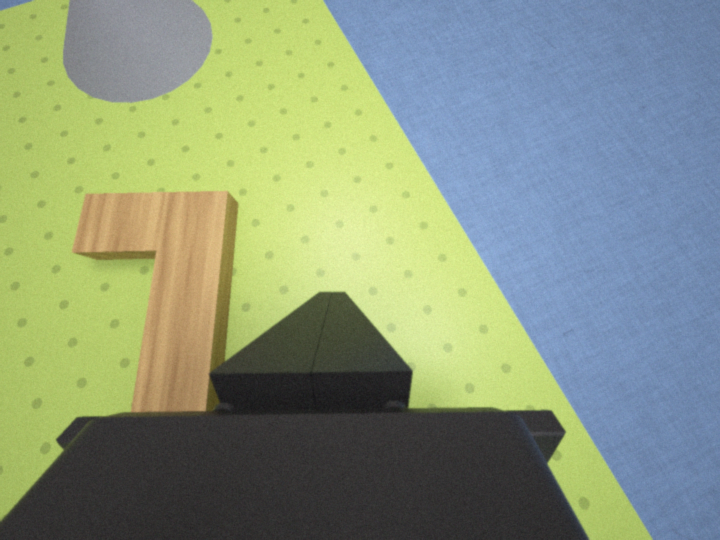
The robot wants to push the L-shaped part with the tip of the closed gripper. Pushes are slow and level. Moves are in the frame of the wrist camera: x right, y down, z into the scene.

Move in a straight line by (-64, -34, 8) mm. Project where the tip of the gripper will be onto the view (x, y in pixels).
(187, 225)

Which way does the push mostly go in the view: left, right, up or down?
left

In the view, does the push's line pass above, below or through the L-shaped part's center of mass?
Above it

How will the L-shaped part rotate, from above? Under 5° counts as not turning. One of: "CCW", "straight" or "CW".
CCW
